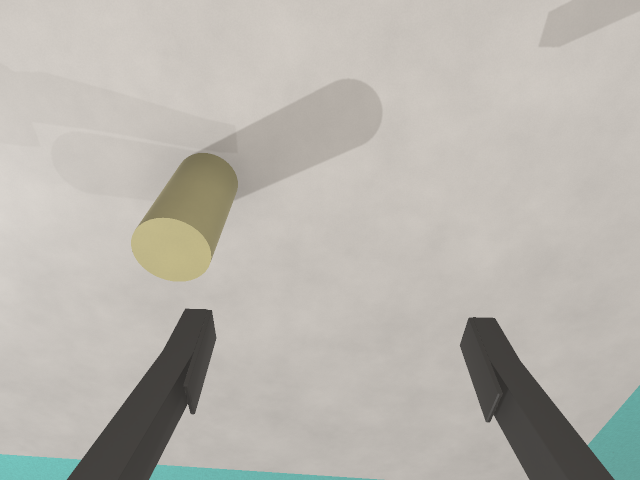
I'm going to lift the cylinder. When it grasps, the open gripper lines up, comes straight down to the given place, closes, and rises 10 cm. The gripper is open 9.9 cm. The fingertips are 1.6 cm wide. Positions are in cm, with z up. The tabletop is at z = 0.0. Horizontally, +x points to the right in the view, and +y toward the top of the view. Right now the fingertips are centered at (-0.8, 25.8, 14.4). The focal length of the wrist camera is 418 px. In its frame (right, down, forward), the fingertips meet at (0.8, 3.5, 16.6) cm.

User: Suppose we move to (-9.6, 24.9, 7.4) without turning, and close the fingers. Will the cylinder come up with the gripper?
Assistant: Yes.
